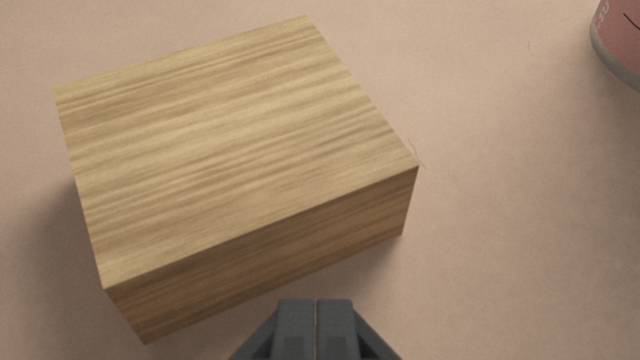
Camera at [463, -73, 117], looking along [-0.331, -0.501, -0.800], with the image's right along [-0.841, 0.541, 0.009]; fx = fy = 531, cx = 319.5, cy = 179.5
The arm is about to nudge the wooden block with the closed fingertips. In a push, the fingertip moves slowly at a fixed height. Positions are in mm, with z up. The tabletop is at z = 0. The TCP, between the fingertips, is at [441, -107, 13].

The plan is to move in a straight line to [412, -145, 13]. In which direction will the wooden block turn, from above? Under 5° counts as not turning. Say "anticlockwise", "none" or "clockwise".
anticlockwise
